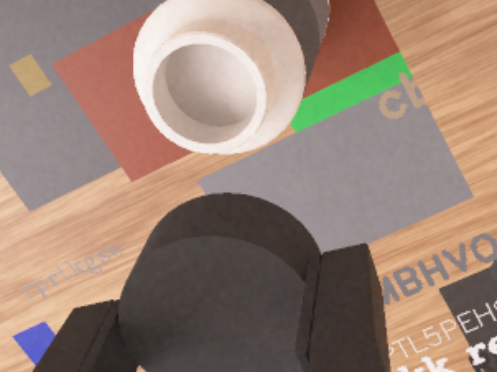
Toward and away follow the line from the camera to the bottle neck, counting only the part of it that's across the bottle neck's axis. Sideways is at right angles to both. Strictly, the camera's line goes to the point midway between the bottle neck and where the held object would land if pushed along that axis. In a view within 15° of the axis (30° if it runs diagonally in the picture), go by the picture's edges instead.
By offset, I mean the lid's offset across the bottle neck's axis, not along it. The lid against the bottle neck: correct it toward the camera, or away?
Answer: toward the camera
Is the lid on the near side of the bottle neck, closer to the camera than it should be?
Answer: No
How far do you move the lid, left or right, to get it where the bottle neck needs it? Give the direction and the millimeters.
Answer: 22.4 mm left
